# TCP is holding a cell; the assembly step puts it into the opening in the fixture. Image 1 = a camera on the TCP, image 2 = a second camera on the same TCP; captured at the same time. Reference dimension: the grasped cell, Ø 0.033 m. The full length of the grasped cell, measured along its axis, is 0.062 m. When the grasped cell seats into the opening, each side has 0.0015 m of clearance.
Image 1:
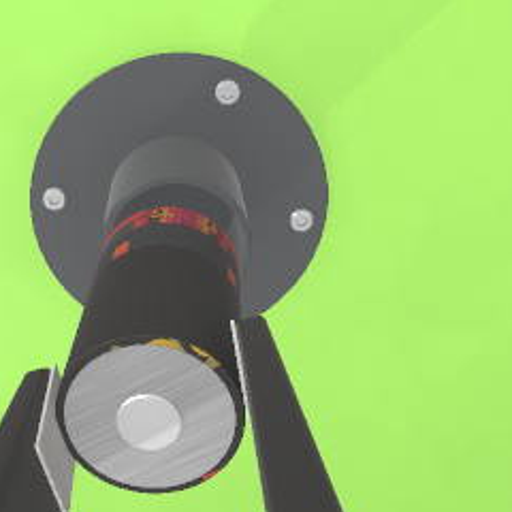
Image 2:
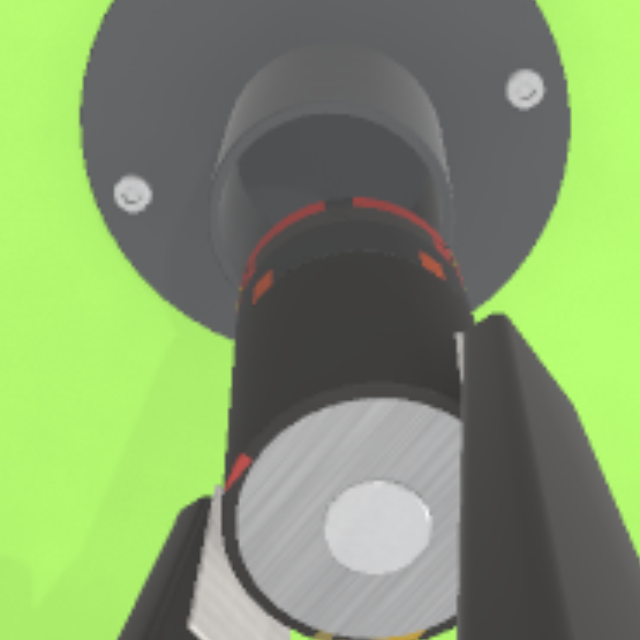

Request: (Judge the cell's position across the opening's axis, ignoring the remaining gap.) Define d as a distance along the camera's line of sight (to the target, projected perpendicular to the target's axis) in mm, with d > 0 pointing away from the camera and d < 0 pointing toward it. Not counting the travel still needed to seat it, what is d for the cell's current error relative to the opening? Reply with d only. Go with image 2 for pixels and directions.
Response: 3.3
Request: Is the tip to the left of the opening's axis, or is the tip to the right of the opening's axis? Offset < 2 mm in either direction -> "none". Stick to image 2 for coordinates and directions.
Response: Right
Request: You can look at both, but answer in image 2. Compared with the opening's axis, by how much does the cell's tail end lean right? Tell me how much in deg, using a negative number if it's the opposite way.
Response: 3
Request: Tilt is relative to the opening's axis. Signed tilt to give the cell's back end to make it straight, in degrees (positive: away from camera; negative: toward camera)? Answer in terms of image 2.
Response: +2°
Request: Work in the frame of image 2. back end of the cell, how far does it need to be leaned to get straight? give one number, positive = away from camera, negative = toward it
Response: +2°
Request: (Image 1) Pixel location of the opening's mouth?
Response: (176, 249)
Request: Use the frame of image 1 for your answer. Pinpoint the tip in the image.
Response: (168, 272)
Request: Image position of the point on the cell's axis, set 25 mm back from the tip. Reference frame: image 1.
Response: (162, 322)
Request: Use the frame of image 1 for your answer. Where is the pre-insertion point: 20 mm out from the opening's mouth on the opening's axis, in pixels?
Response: (176, 280)
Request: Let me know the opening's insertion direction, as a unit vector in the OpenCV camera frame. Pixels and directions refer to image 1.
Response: [0.03, -0.47, 0.88]
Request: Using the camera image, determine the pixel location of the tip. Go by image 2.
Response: (351, 304)
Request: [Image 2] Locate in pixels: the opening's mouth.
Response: (330, 222)
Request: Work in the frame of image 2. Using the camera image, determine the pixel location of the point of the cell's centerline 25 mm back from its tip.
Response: (359, 378)
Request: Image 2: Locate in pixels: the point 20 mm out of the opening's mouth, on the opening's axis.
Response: (328, 270)
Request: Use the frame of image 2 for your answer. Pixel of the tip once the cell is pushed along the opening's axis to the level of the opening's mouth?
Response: (351, 242)
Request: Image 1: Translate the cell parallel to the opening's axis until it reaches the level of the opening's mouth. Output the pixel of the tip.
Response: (168, 233)
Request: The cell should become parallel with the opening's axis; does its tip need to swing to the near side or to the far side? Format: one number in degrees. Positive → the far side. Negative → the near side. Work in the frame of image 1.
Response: 1
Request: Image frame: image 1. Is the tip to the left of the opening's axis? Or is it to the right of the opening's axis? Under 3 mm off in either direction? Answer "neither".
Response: neither
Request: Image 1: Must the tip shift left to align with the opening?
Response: No
